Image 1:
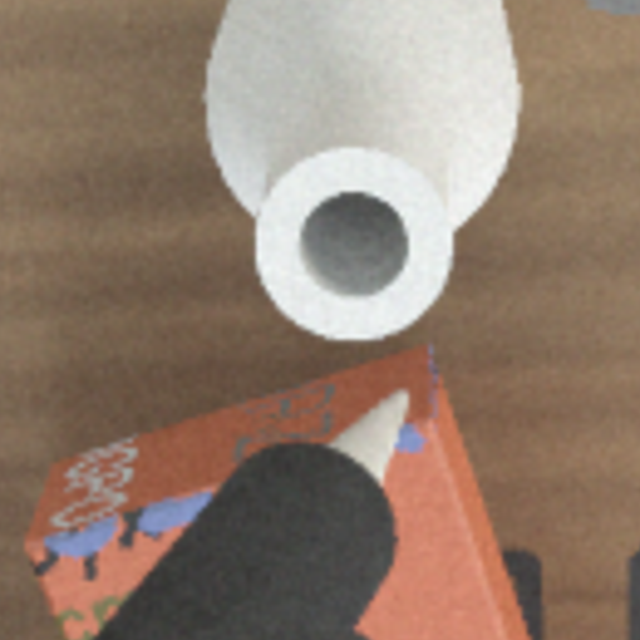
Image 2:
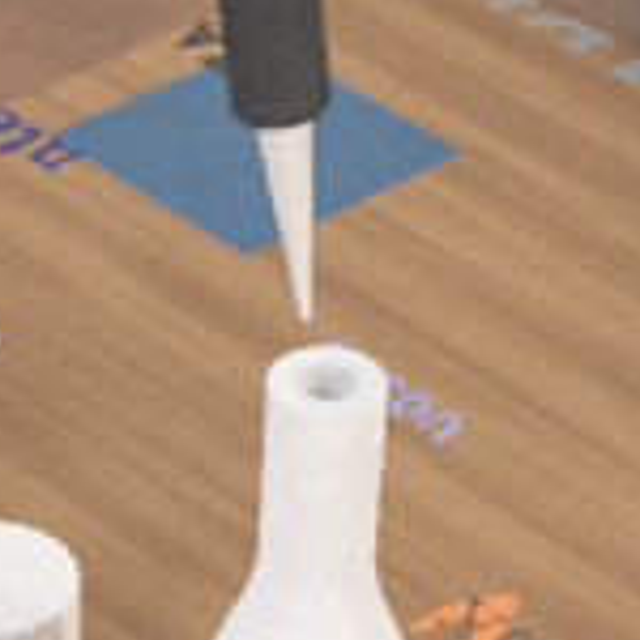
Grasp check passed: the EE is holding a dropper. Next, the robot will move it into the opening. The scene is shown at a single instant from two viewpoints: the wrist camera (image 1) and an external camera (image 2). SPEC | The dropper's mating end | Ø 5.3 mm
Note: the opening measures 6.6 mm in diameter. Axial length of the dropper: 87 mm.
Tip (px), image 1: [400, 399]
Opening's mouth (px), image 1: [353, 245]
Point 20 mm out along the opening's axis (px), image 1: [348, 343]
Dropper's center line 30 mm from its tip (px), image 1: [256, 599]
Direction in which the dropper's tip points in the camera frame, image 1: [0.24, -0.37, 0.90]
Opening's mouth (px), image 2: [327, 381]
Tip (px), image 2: [306, 317]
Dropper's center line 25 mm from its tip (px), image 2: [276, 60]
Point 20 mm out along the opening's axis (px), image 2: [338, 203]
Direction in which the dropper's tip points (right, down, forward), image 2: [0.13, 0.81, 0.57]
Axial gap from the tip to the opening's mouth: 11 mm
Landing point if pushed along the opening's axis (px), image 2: [300, 416]
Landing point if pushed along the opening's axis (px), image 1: [400, 341]
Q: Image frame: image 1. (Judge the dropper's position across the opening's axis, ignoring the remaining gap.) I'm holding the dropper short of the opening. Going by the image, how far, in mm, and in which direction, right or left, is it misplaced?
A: 3 mm, right
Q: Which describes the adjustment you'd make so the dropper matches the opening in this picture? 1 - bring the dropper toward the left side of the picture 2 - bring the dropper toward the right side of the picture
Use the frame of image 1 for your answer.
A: 1
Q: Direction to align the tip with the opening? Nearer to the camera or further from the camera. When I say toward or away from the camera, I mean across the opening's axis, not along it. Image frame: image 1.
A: Nearer
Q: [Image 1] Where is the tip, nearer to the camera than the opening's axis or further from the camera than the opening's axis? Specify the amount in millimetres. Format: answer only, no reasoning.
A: Further, 6 mm
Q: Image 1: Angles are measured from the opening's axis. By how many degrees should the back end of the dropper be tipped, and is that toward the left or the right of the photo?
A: 13°, toward the right.
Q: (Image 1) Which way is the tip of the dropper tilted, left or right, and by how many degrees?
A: Right, 13 degrees
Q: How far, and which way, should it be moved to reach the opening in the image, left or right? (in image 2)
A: 2 mm right
